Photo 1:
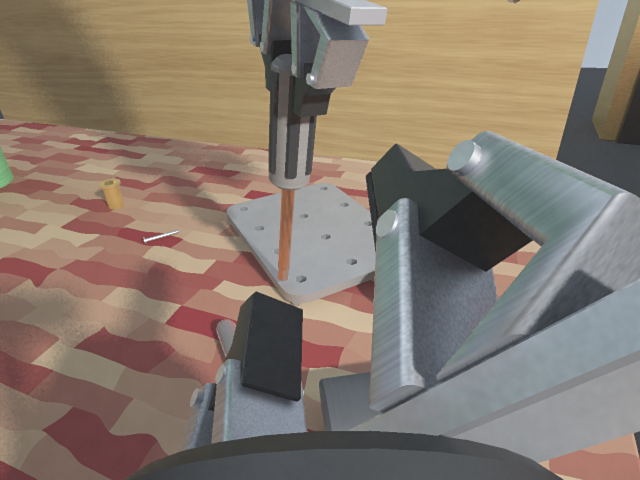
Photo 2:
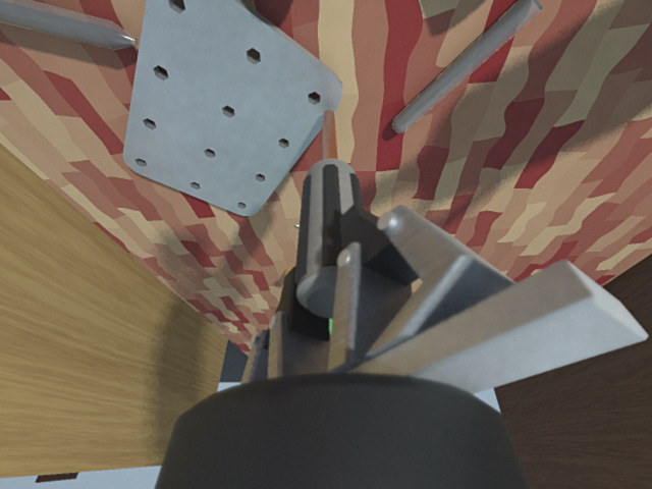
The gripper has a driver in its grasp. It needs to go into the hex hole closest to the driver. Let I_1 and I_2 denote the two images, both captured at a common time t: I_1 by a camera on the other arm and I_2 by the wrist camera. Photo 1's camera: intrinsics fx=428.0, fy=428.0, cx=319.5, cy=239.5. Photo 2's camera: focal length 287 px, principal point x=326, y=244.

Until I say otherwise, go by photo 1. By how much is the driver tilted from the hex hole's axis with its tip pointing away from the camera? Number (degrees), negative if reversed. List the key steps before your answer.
If it were straight, the driver would be seen about 53° from end-on
It's seen about 48° from end-on
Its back end leans 53 - 48 = 5° nearer to the camera, so its tip points further from the camera
Answer: +5
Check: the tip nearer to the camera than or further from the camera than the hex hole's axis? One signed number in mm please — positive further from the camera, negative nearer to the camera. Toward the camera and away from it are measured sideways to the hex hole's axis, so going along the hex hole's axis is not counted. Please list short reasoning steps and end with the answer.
Photo 1: tip at x=283, y=278, hex hole at x=300, y=278
Photo 2: tip at x=328, y=114, hex hole at x=314, y=98
Let g be the gap along the axis, d the offset away from photo 1's camera, and s the offset to the right in photo 1
s ≈ -12.2 mm
In photo 1 it looks 1.5 mm out along the axis: 0.8 g + 0.6 d + 0.02 s = 1.5
In photo 2 it looks 10.2 mm across the axis (right is positive): -0.78 d - 0.63 s = 10.2
Solving: g = 4.6 mm, d = -3.2 mm
Answer: -3.2
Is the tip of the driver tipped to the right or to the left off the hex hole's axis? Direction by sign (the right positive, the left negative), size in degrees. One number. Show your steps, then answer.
Tip at x=283, y=278
50 mm back along its center line: x=286, y=218
If it were straight, that would be at x=276, y=214
The difference has a component of 9.6 px to the right
At about 1.6 px/mm, that's 9.6 / 1.6 = 6.0 mm
Its back end leans asin(6.0 / 50) = 7° that way, so its tip points to the left
Answer: -7
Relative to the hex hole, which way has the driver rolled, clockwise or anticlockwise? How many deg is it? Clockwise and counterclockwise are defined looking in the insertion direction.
0°
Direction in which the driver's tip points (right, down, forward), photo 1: [-0.10, 0.80, 0.60]
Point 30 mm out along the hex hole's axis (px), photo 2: x=312, y=125
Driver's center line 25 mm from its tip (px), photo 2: x=329, y=131
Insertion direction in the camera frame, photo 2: [0.01, -0.81, 0.58]
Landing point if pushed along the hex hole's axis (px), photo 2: x=328, y=111
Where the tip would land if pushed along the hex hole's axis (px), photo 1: x=283, y=283
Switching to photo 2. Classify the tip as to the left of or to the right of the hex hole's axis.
Right
